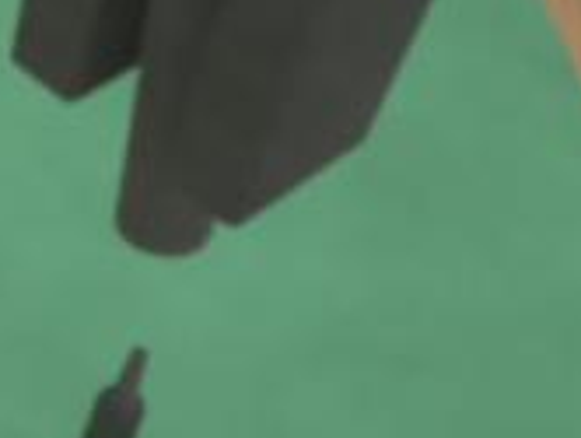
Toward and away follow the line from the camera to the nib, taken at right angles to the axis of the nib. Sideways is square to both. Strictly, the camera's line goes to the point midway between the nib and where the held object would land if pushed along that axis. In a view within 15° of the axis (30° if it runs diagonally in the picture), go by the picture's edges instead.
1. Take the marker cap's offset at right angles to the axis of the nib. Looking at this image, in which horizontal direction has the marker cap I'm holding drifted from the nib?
To the left.

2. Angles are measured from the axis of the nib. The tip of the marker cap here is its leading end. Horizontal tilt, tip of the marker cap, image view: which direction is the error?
Right

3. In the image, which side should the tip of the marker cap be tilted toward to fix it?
Left

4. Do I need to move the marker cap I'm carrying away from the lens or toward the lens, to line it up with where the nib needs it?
I need to move it toward the lens.
